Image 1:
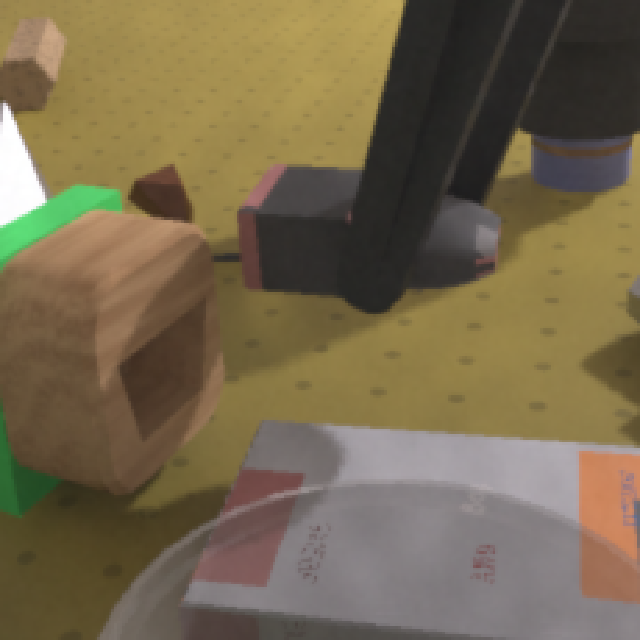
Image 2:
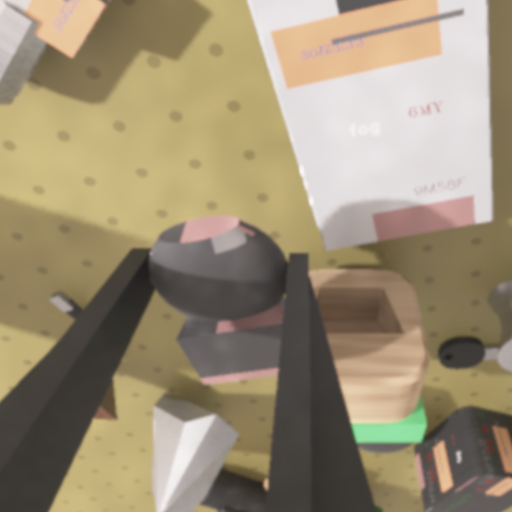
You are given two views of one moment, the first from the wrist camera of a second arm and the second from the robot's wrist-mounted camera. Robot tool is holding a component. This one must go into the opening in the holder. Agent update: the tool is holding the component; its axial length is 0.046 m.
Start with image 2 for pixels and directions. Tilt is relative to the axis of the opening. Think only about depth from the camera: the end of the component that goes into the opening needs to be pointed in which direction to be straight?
Away from the camera
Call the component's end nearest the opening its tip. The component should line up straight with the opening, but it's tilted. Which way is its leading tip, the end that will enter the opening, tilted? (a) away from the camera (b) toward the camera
b
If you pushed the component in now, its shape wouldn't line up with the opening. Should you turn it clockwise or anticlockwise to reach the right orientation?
Turn it anticlockwise.
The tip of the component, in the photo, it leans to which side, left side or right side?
right
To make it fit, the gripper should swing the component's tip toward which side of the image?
Left
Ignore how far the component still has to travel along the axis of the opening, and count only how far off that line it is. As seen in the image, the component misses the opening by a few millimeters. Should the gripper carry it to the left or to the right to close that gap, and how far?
To the right, 27 mm
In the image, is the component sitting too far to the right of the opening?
No
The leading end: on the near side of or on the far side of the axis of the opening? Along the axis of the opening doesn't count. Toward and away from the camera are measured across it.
near side
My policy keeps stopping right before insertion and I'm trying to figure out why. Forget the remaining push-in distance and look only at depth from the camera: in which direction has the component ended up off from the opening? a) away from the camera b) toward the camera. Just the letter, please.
b
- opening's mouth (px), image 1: (169, 372)
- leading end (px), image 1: (254, 228)
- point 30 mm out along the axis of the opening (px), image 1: (318, 406)
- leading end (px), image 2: (258, 352)
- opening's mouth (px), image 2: (353, 309)
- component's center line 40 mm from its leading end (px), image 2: (207, 247)
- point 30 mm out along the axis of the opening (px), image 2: (363, 238)
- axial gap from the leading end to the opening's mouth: 4 mm
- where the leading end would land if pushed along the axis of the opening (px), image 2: (258, 359)
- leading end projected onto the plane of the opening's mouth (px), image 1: (238, 226)
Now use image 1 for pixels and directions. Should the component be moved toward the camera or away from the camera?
toward the camera
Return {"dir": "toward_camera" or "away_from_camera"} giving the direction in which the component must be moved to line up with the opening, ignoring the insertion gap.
{"dir": "toward_camera"}
